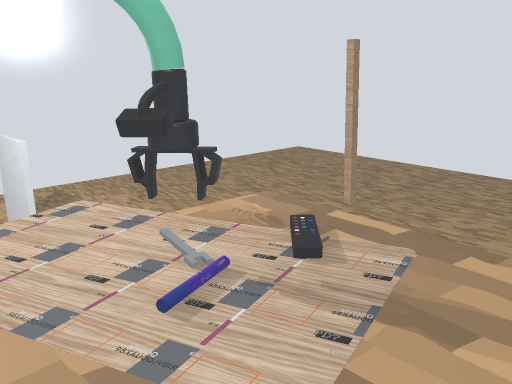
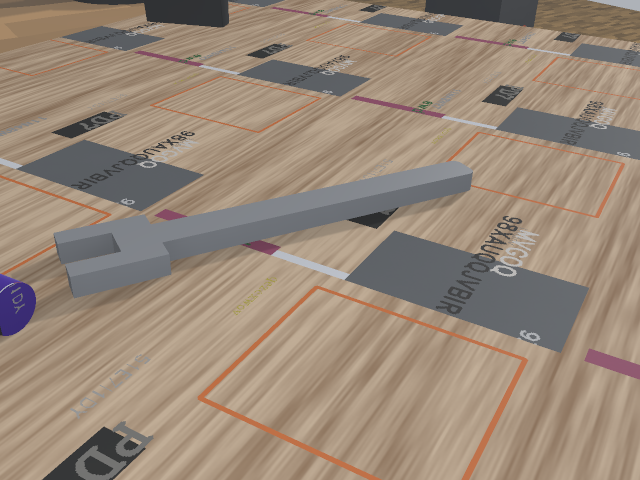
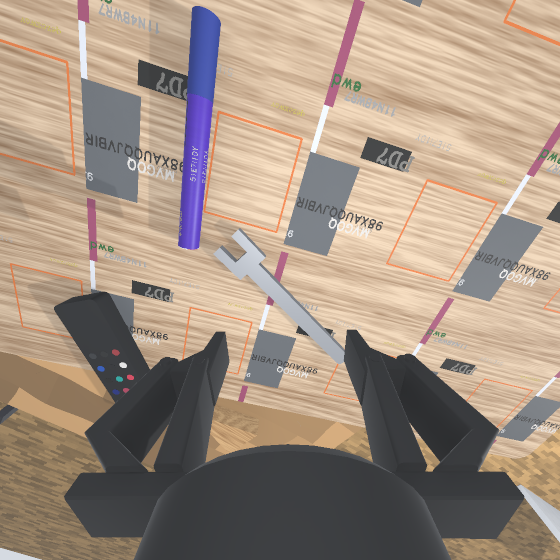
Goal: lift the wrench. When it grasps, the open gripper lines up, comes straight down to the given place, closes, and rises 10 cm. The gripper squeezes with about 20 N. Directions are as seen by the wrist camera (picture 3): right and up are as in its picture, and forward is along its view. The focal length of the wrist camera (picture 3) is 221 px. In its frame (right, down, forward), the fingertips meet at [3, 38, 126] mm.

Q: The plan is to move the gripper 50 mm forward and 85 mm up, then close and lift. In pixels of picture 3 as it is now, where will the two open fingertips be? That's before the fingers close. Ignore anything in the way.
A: [242, 221] and [326, 219]

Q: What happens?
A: A finger hits the wrench on the way in.

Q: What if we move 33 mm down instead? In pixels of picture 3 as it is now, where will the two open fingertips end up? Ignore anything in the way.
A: [227, 405] and [345, 404]

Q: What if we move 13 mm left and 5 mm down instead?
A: [204, 355] and [321, 353]

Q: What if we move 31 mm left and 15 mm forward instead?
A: [185, 340] and [289, 338]

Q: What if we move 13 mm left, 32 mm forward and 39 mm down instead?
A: [220, 387] and [313, 386]
